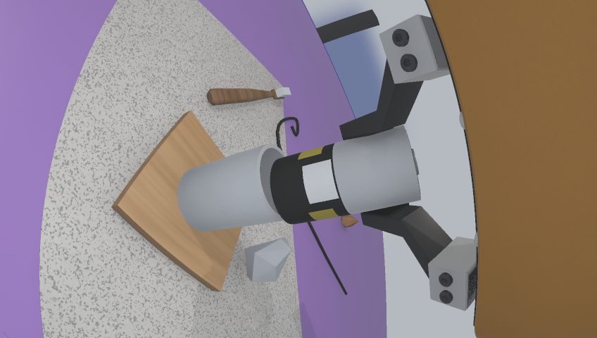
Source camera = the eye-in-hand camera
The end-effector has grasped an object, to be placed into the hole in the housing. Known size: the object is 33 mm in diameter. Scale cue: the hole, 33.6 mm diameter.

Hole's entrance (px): (279, 181)
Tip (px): (287, 191)
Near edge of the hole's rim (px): (261, 184)
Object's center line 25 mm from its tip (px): (335, 180)
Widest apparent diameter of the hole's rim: 69 px
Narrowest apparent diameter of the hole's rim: 32 px
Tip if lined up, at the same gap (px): (282, 180)
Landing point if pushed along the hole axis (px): (283, 191)

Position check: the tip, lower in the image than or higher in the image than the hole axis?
Lower

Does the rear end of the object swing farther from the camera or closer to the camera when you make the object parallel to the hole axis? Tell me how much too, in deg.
0 degrees
